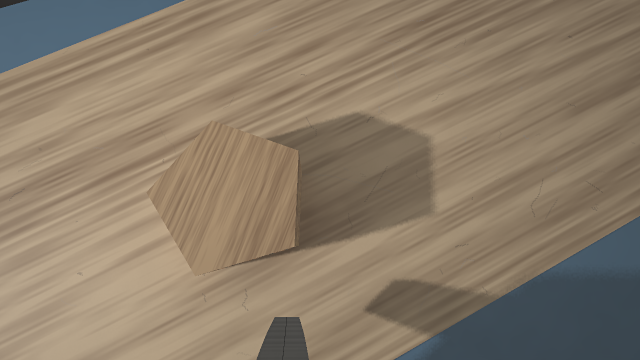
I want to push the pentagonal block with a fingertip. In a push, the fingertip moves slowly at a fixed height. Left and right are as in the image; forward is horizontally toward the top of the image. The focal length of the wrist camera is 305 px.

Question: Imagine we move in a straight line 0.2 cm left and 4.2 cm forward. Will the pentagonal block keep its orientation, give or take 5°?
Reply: No

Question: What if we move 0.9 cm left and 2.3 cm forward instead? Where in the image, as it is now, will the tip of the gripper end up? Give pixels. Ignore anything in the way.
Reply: [266, 268]
